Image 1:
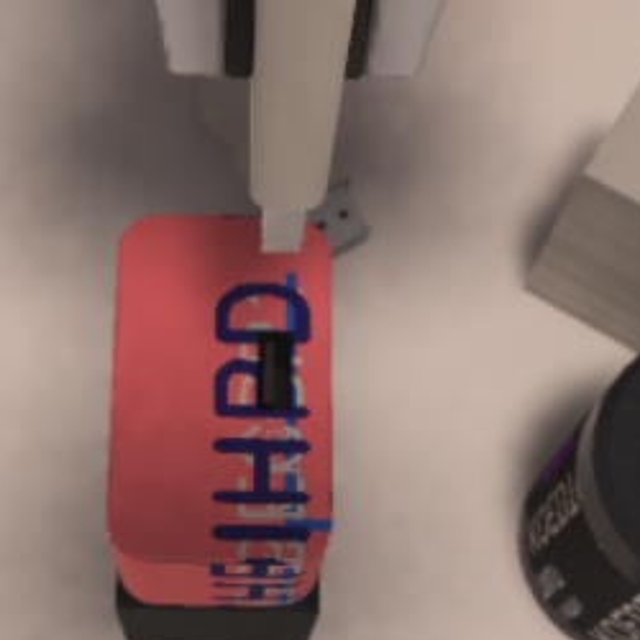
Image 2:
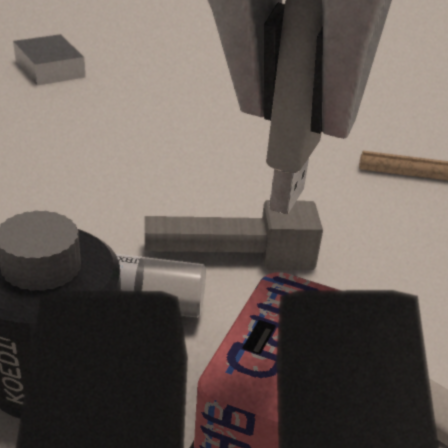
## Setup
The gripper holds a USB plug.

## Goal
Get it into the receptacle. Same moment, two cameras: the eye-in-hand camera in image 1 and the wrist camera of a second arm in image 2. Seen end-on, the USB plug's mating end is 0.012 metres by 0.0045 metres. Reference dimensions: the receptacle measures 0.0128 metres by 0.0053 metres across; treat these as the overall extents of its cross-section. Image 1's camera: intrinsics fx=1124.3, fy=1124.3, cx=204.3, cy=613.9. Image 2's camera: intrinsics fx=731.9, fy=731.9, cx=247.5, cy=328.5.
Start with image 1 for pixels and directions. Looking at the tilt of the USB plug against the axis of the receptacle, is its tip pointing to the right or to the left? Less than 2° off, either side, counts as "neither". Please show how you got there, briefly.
Tip at (281, 205)
20 mm back along its center line: (292, 78)
If it were straight, that would be at (293, 79)
The difference has a component of 1.2 px to the left
At about 10.65 px/mm, that's 1.2 / 10.65 = 0.1 mm
Its rear end leans asin(0.1 / 20) = 0° that way
So: neither
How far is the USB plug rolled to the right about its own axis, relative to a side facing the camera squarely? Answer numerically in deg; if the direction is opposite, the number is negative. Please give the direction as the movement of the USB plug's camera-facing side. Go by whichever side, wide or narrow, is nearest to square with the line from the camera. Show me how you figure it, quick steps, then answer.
Across its tip, its midline runs from (260, 205) to (301, 205)
Square to the camera, that would run from (260, 203) to (301, 207)
So it's rolled about 4° to the right
So: +4
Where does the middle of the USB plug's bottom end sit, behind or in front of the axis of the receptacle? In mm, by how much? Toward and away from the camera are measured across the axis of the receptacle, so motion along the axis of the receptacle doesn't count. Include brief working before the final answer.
Image 1: tip at (281, 205), receptacle at (275, 370)
Image 2: tip at (286, 199), receptacle at (259, 336)
Let g be the gap along the axis, d the offset away from image 1's camera, and s the offset to the right in image 1
s ≈ -1.6 mm
In image 1 it looks 17.9 mm out along the axis: 0.44 g + 0.9 d + 0.01 s = 17.9
In image 2 it looks 31.7 mm out along the axis: 0.73 g - 0.64 d + 0.24 s = 31.7
Solving: g = 43.0 mm, d = -1.1 mm
So: in front, 1.1 mm
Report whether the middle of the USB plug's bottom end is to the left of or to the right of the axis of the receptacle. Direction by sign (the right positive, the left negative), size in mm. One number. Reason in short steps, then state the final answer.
Tip at (281, 205), receptacle at (275, 370)
Gap along the axis ≈ 43.0 mm
Pushed straight in, it lands at (263, 376)
Its miss has a component of 10.9 px to the left
Scale that way ≈ 6.74 px/mm
Offset = 10.9 / 6.74 = 1.6 mm
So: -1.6
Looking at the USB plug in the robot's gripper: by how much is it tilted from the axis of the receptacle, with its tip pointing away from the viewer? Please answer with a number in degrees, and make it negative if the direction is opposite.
0
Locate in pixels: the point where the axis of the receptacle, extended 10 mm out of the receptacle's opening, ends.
(279, 338)
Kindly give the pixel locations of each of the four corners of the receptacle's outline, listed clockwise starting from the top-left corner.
(257, 331), (293, 331), (292, 410), (256, 410)
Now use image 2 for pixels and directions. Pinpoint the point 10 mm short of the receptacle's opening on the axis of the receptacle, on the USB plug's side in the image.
(263, 308)
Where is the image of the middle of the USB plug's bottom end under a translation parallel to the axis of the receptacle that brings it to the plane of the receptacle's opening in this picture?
(266, 336)
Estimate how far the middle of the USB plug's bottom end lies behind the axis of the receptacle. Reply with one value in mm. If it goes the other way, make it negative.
+0.5
